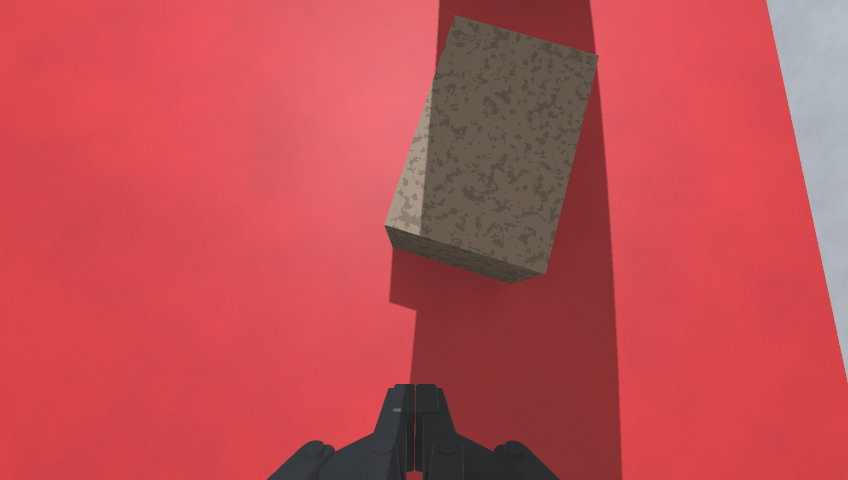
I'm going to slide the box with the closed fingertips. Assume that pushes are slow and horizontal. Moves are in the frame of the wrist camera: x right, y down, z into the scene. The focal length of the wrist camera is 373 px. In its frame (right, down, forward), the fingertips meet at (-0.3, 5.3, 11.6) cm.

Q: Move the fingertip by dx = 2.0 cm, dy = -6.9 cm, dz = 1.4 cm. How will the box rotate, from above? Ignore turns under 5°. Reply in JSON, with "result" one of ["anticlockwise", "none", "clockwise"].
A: {"result": "none"}

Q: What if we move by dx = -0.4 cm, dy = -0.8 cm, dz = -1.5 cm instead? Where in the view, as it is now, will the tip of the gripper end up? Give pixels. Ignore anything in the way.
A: (400, 407)

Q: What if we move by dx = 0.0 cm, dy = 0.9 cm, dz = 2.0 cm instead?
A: (416, 410)

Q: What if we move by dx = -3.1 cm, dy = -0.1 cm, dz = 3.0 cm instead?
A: (338, 372)

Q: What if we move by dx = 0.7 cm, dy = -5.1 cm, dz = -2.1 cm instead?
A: (441, 248)

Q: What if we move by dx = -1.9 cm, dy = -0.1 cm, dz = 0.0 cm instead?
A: (352, 409)
